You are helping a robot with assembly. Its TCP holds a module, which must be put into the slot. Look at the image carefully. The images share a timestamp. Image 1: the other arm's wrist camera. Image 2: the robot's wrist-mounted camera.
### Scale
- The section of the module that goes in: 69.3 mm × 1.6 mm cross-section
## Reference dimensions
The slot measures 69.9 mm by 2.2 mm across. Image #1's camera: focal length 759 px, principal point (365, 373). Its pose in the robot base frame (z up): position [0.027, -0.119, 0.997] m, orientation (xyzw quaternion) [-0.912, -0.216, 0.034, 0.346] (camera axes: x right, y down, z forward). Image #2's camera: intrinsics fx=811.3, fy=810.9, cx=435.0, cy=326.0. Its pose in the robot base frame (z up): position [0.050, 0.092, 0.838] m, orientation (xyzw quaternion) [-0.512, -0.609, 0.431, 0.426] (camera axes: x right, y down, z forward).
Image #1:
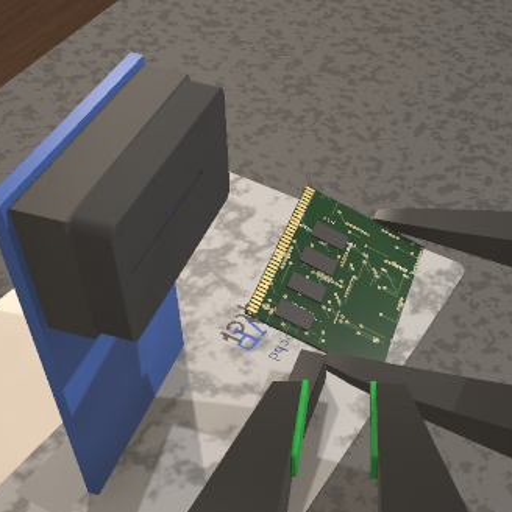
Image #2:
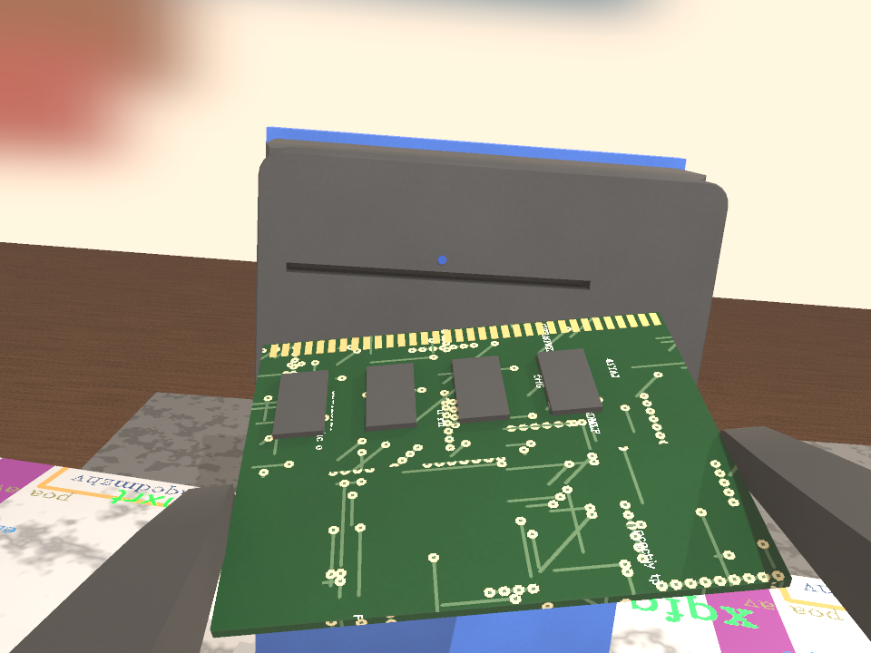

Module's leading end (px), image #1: (277, 245)
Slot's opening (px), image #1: (168, 220)
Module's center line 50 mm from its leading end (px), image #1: (388, 302)
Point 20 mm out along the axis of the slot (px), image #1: (216, 231)
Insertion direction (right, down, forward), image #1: [-0.97, -0.24, 0.09]
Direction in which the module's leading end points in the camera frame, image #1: [-0.88, -0.43, -0.18]
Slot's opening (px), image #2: (440, 276)
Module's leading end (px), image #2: (462, 331)
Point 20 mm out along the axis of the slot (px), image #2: (448, 297)
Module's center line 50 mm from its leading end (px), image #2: (496, 565)
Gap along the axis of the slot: 45 mm
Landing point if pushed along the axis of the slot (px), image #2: (441, 276)
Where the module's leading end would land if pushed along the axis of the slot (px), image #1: (168, 220)
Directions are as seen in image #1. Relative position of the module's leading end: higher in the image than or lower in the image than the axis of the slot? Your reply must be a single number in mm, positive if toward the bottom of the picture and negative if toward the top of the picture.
0
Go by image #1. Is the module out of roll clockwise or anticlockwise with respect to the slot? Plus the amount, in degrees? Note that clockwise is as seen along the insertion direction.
Anticlockwise, 9 degrees
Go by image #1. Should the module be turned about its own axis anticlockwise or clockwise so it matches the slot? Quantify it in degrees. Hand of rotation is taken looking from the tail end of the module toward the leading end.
Clockwise, 9 degrees
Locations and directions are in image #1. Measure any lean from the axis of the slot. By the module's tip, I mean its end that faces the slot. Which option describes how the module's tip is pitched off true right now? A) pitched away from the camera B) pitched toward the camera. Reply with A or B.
B
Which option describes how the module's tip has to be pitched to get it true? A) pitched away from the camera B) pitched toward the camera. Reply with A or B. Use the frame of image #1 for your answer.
A
